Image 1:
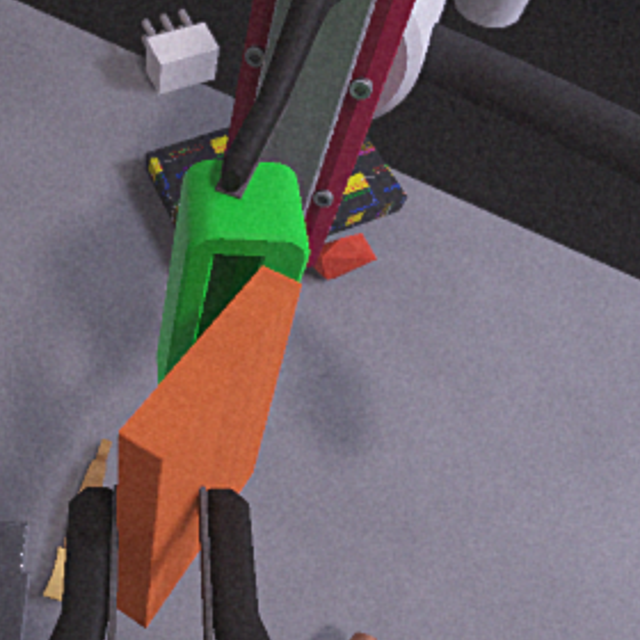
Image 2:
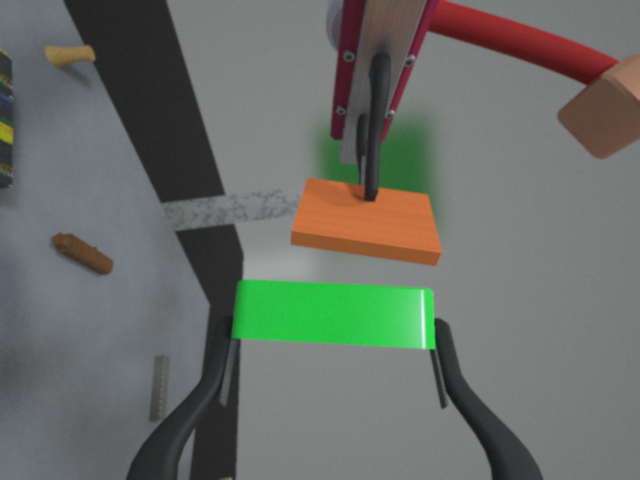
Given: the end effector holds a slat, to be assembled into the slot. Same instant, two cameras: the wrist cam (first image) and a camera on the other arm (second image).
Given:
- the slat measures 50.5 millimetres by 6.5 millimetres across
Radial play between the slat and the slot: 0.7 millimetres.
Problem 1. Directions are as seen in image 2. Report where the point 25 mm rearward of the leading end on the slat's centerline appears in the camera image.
(365, 208)
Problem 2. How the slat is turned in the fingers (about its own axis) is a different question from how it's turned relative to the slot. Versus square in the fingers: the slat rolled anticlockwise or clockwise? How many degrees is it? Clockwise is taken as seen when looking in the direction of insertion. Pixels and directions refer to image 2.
Clockwise, 1.6 degrees
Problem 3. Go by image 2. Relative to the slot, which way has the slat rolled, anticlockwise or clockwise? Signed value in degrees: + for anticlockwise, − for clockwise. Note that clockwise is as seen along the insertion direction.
3.8
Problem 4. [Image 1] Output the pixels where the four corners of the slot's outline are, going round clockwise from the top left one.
(214, 256), (261, 258), (215, 419), (179, 418)
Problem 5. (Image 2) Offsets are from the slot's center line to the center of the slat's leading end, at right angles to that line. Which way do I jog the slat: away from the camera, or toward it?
away
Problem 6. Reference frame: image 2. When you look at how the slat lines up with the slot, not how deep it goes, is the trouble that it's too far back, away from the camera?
No
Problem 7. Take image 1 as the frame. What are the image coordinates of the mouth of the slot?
(215, 349)
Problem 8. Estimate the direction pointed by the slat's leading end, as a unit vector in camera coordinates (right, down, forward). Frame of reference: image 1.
[0.57, -0.59, 0.58]
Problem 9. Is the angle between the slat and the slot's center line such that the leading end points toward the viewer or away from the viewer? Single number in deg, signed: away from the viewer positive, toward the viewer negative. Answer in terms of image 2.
-34.9
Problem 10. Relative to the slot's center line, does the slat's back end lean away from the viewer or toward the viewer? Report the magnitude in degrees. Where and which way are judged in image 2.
Away, 34.9 degrees
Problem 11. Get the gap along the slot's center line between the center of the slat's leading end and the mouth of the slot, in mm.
13.2 mm
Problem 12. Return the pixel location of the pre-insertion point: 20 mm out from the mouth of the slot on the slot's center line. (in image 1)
(221, 443)
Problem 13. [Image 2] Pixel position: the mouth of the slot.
(335, 288)
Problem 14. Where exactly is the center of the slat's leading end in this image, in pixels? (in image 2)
(364, 248)
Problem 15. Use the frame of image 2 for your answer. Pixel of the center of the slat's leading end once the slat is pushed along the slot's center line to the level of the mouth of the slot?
(363, 287)
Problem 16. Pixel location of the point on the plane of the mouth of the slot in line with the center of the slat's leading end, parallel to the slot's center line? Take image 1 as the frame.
(251, 320)
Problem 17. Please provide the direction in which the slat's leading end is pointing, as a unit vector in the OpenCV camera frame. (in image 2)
[-0.12, 0.62, -0.77]
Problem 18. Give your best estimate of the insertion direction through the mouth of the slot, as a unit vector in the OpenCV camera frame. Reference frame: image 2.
[-0.05, 0.96, -0.28]
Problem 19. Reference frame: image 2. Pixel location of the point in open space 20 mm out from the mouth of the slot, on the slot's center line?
(337, 233)
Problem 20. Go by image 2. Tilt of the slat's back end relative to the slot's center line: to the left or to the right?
Right
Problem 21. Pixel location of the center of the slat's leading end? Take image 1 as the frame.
(257, 382)
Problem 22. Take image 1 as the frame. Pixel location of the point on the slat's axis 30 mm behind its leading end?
(160, 510)
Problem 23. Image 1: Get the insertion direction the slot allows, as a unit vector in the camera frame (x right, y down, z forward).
[0.00, -0.79, 0.61]
